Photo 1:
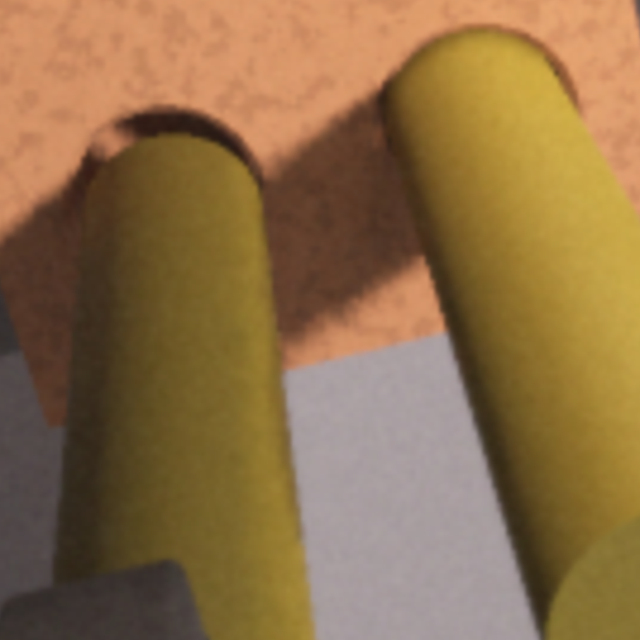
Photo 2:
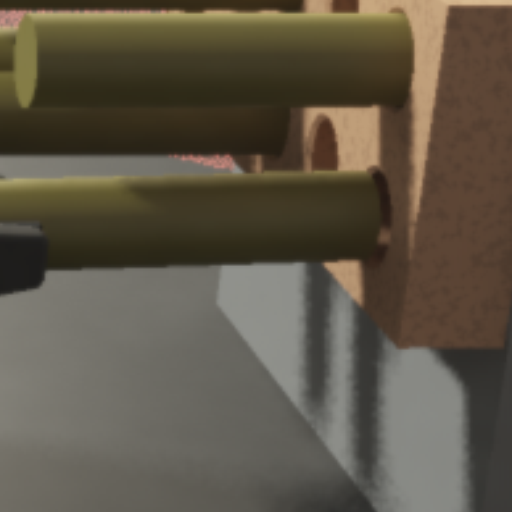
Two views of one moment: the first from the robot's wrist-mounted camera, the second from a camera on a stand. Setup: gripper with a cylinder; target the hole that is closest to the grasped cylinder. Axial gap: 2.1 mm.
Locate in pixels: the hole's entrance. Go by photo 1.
[164, 199]
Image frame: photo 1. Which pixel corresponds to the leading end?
[173, 215]
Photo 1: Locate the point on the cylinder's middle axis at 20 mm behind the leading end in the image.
[175, 355]
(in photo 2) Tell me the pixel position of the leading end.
[362, 215]
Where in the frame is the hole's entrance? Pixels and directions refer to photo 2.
[372, 217]
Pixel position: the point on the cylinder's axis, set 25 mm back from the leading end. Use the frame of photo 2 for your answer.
[218, 219]
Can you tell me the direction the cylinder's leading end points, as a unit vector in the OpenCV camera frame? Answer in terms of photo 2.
[0.99, -0.04, 0.16]
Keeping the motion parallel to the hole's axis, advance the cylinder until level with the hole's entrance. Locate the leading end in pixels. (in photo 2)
[374, 215]
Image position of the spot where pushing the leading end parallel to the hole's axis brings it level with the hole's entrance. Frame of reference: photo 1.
[173, 204]
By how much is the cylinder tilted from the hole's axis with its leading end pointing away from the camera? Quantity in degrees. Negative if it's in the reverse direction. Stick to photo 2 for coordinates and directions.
3
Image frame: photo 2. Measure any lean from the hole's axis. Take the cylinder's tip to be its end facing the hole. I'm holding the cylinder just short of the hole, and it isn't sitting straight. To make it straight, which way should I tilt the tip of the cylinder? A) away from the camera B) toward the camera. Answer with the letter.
B
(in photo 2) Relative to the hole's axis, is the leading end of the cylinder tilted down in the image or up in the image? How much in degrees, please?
1° up
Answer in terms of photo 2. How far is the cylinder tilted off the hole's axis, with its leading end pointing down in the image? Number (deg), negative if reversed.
-1
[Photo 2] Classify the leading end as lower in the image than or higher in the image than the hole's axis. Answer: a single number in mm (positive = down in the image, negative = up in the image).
-0.3
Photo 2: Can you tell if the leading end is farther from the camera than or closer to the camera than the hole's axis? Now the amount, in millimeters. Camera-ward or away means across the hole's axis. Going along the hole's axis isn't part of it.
0.8 mm closer
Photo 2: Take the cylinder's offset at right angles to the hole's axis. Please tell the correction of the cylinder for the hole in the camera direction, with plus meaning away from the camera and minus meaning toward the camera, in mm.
+0.8 mm
